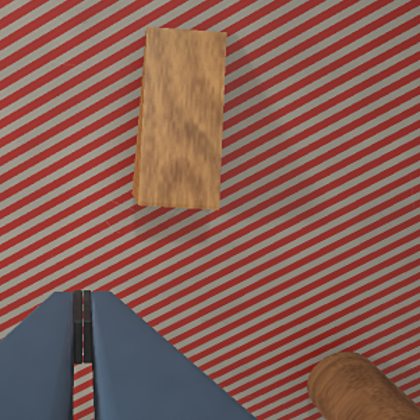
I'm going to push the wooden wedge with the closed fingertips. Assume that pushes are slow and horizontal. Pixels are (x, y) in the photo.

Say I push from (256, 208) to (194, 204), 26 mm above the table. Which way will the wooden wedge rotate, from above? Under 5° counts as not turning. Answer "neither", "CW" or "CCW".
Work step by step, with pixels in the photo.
In the photo, it goes mostly left.
The center of mass is at (177, 140). Projected to the push's height, it's at (183, 143).
The push's line passes below the center of mass.
Pushing left, below the center of mass, turns it clockwise.
Answer: CW
